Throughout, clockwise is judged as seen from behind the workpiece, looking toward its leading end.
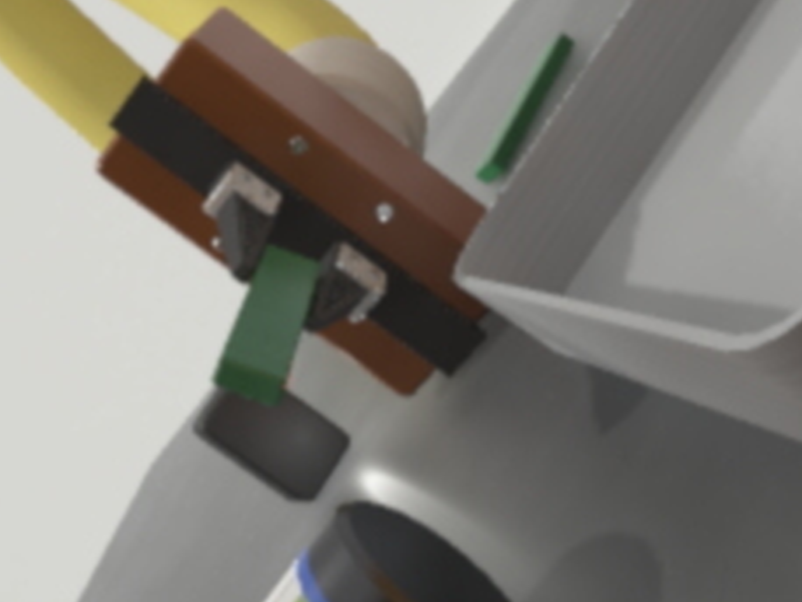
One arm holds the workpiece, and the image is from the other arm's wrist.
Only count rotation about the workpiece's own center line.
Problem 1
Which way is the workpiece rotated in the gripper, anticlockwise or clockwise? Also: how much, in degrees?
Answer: clockwise, 17°

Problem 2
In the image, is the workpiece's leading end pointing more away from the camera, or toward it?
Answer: toward
